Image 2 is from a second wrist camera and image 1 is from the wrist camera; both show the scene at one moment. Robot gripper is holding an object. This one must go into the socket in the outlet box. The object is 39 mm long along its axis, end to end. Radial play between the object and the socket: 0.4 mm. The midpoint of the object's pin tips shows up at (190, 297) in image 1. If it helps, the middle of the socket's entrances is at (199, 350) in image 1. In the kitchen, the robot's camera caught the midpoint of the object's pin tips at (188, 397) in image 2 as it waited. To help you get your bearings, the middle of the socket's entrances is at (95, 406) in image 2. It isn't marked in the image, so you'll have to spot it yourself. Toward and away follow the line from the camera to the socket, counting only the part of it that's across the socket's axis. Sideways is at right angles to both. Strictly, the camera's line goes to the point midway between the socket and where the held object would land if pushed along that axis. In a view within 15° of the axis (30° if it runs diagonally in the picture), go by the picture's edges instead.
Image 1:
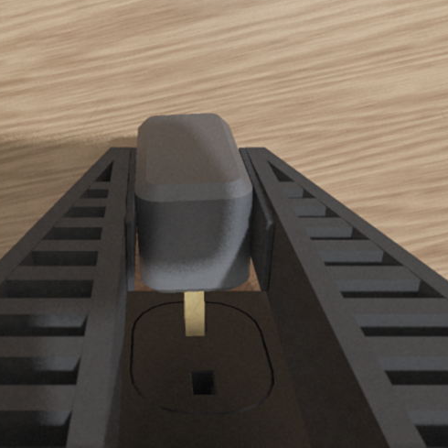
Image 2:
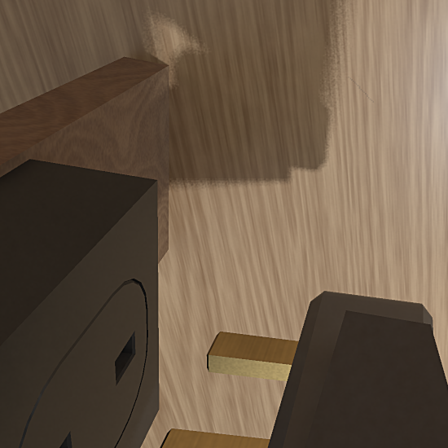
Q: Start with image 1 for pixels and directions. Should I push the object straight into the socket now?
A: No. Tilt the object's rear end 2° right and 3° away from the camera, pivoting on its leading end. Move the object 2.4 mm right and 1.7 mm towards the camera. Then guide it straight in.
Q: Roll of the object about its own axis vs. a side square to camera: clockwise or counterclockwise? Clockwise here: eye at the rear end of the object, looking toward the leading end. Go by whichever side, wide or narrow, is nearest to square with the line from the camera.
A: Counterclockwise
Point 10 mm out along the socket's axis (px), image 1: (200, 315)
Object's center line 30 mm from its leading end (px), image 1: (188, 183)
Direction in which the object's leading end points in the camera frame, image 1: [0.05, 0.91, 0.41]
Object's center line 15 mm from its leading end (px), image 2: (281, 407)
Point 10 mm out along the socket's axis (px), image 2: (161, 413)
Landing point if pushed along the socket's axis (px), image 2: (100, 387)
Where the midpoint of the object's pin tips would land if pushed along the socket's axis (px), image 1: (189, 345)
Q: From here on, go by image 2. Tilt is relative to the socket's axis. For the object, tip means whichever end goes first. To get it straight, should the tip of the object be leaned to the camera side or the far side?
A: Lean it 4° to the camera side.
